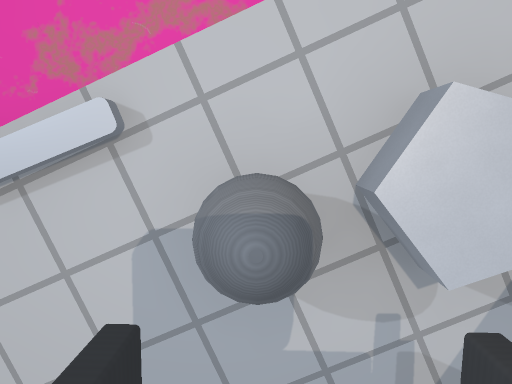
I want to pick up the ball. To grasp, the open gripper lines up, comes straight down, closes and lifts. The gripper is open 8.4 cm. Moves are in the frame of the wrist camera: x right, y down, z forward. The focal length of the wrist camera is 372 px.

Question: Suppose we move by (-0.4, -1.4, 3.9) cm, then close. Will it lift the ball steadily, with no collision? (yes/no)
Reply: yes

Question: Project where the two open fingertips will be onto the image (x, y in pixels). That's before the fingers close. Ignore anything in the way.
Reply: (162, 275) and (389, 280)

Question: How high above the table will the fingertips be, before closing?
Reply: 2.9 cm
